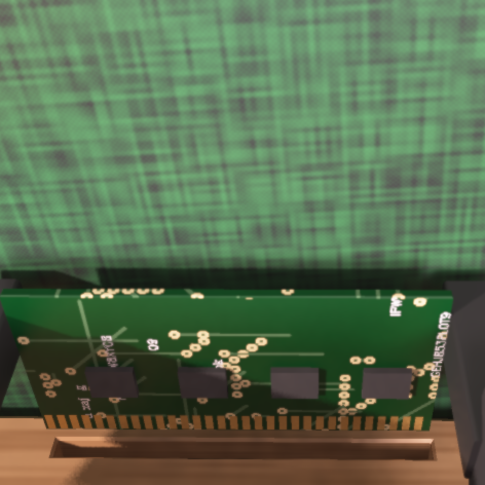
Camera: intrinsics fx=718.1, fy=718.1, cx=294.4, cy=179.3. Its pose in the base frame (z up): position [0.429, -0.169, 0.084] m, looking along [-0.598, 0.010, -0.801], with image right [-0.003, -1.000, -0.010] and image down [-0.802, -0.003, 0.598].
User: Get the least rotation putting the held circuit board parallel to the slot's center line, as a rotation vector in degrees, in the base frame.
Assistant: [0, 0, 0]

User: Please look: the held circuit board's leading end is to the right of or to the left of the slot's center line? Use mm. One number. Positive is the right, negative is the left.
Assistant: -0.6

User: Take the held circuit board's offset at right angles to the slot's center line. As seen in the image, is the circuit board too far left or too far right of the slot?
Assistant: Too far left

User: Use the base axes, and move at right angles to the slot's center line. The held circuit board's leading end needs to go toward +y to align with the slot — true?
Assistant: No

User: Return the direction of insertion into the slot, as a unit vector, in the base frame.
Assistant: [-1.00, 0.00, 0.00]

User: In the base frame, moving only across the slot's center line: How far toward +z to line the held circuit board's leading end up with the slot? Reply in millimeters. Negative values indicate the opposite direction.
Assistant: 0.0

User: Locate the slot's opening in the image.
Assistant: x=243, y=448

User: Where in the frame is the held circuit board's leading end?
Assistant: x=237, y=426

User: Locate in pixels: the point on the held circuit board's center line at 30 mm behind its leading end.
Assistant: x=226, y=299

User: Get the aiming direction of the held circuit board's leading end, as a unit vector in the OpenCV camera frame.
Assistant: [0.01, 0.80, 0.60]

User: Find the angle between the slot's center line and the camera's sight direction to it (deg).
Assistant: 33.0°

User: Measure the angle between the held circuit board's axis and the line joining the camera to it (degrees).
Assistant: 34.5°

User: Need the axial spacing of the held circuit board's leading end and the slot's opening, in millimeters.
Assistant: 6.4 mm

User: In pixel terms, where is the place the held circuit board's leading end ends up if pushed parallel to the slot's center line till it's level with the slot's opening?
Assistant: x=239, y=448

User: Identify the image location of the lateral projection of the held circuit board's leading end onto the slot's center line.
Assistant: x=241, y=426
